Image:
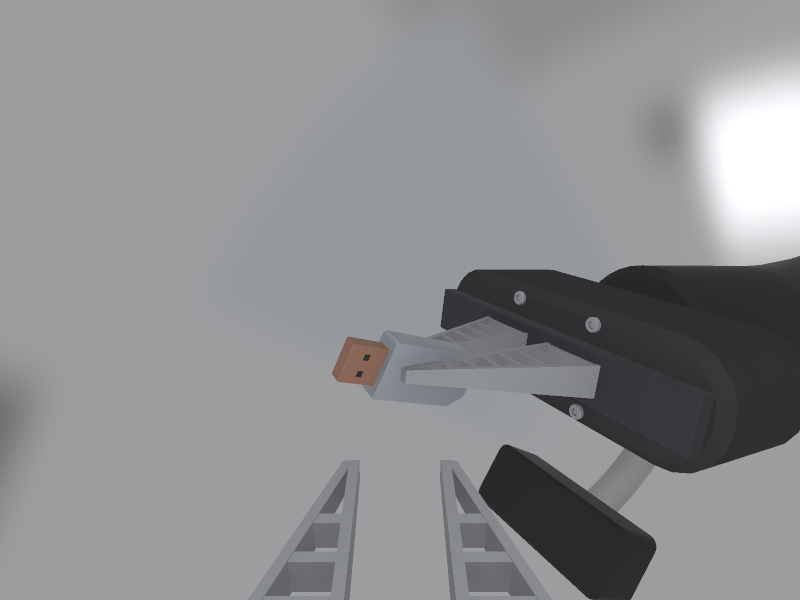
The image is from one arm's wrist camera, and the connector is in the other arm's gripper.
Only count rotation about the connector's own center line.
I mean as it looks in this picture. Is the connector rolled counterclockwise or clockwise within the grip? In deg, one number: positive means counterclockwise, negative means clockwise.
-10
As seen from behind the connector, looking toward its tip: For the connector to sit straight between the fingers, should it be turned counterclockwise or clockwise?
clockwise
